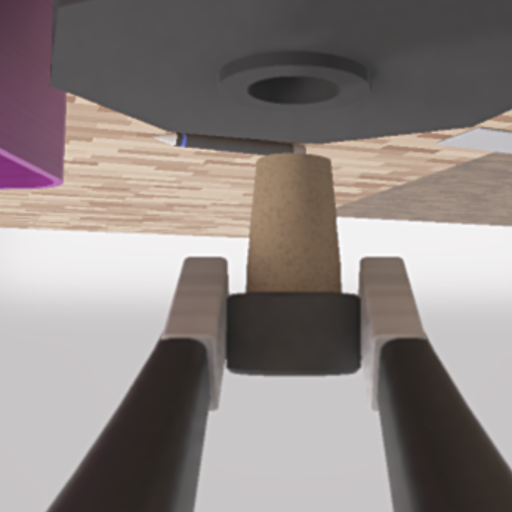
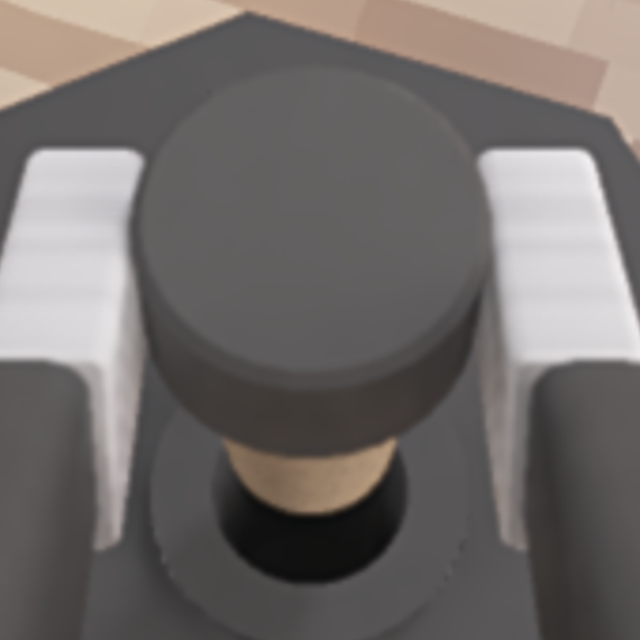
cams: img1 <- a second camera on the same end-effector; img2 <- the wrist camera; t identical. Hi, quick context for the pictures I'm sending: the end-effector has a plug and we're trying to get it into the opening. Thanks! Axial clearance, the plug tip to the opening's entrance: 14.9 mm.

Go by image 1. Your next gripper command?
It's lined up and straight, so slide it straight in.
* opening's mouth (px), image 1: x=293, y=91
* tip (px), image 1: x=293, y=161
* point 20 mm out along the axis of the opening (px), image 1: x=293, y=185
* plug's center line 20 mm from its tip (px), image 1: x=293, y=258
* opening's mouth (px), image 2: x=309, y=488
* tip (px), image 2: x=310, y=432
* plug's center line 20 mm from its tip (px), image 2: x=310, y=342
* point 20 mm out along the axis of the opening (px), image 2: x=309, y=411
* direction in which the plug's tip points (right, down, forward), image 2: [0.00, 0.52, 0.85]
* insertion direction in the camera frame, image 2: [0.00, 0.52, 0.85]
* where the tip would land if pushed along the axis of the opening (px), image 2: x=309, y=488
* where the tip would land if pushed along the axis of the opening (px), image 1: x=293, y=91
